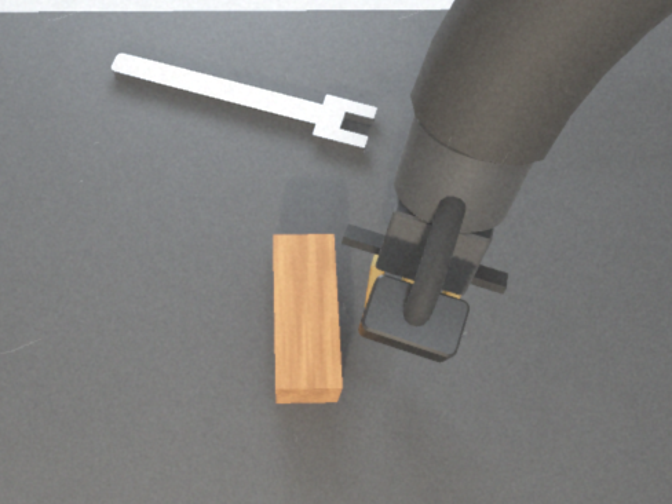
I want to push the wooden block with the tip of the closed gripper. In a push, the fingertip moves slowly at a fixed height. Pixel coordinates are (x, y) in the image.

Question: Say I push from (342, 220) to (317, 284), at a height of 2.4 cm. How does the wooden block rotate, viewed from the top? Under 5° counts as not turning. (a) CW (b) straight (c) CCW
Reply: b
